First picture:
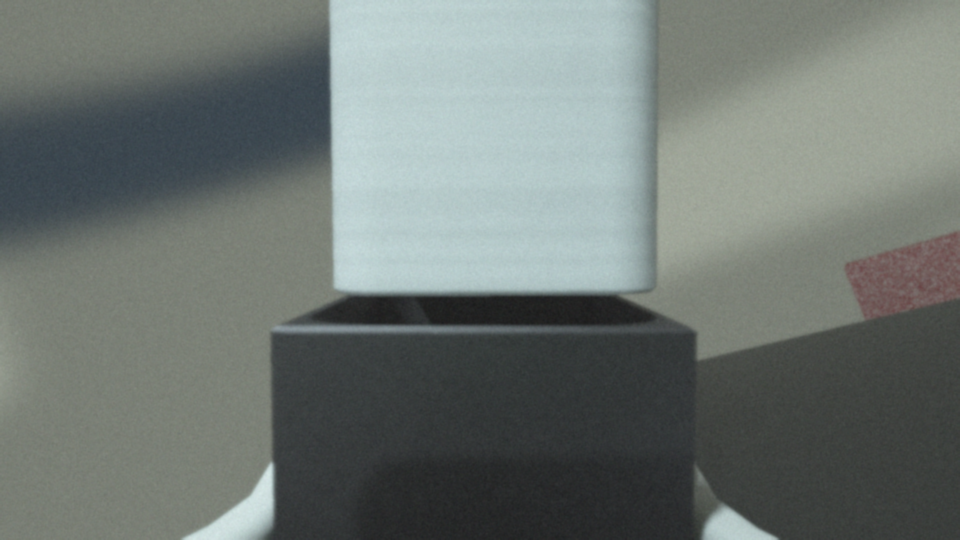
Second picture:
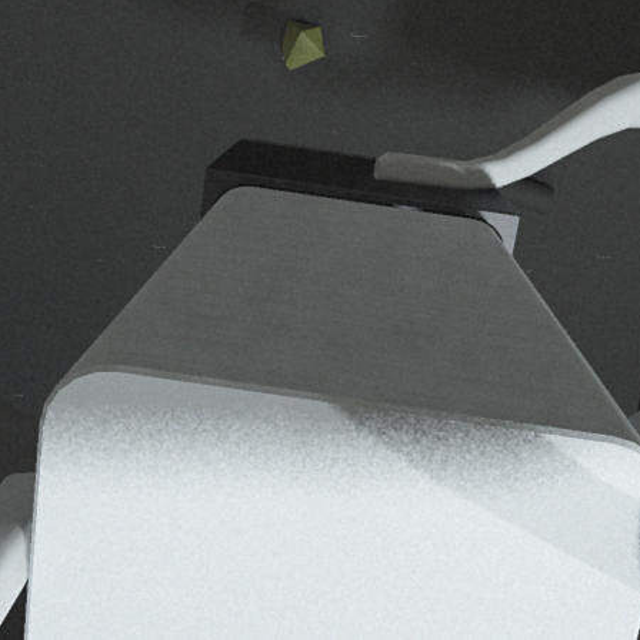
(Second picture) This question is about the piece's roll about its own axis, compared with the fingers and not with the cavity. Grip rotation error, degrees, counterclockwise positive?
-8°
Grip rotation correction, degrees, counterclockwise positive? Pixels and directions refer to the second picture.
+8°
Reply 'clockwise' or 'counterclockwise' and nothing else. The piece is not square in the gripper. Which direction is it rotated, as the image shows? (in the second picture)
clockwise
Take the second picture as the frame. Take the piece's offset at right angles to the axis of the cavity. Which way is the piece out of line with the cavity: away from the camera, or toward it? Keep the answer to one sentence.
It is out of line toward the camera.
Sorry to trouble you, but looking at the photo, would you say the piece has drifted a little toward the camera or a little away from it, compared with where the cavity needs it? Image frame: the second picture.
toward
